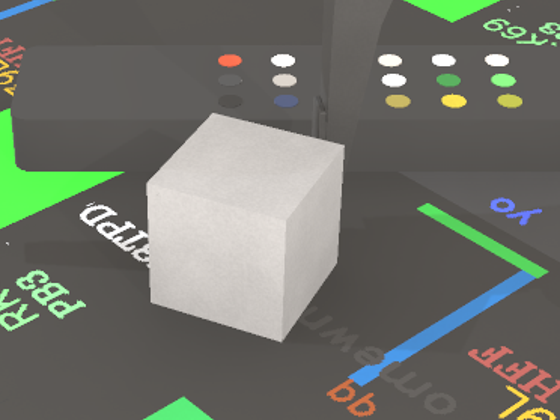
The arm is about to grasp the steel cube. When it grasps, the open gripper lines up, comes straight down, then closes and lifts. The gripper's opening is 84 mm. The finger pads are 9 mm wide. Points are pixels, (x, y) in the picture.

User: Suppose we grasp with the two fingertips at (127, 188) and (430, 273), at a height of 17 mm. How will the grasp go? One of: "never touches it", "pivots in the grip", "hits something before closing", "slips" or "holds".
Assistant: holds
